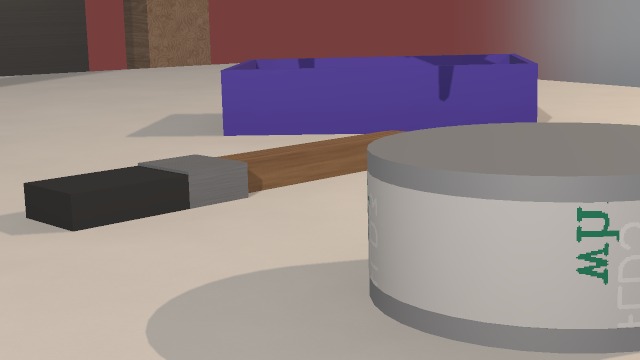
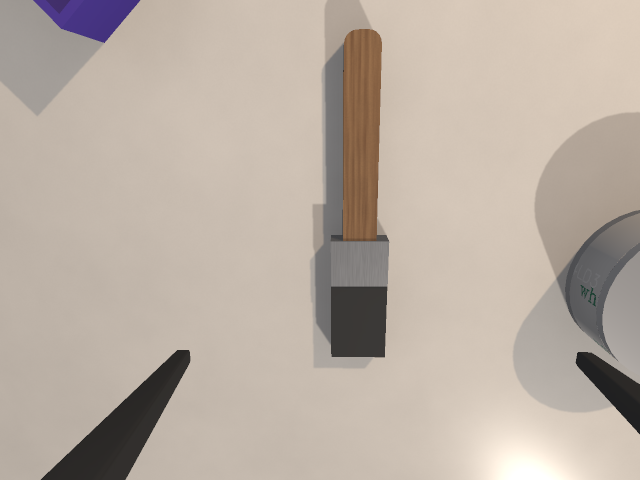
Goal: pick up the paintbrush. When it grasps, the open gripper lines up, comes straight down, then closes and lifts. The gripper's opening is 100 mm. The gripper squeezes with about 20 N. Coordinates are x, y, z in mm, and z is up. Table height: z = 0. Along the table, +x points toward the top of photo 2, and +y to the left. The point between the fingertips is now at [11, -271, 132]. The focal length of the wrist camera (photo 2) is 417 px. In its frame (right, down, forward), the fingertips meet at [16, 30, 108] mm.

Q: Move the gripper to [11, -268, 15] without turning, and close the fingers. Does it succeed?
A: No
